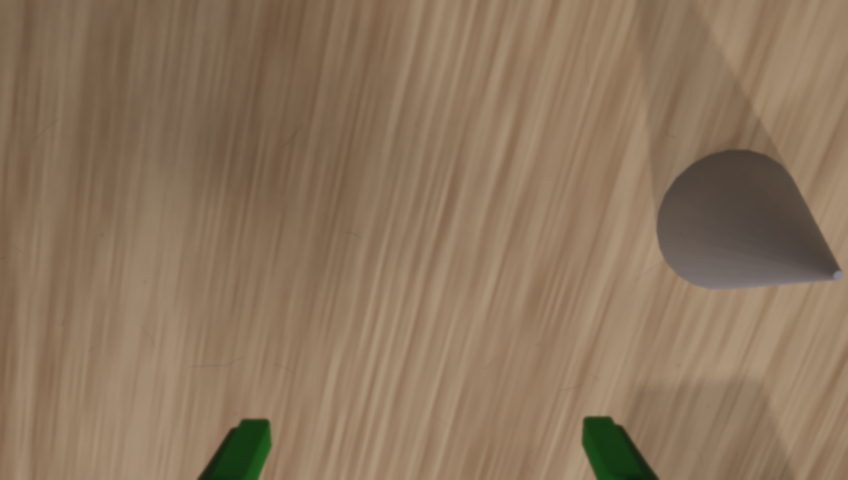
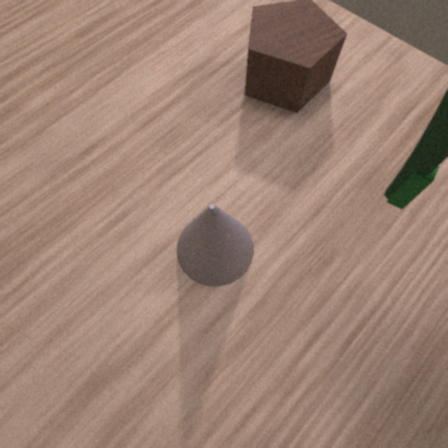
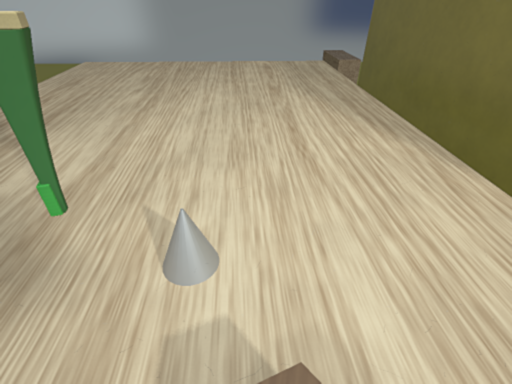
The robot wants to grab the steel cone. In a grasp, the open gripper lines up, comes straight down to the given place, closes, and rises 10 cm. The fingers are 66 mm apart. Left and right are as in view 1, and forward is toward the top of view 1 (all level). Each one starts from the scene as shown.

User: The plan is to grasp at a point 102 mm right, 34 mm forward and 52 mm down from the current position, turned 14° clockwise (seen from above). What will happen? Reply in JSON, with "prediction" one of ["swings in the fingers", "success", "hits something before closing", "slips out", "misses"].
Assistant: {"prediction": "slips out"}

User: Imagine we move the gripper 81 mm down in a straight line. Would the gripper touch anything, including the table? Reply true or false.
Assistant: false

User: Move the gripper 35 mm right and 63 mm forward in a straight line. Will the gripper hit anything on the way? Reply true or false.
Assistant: false
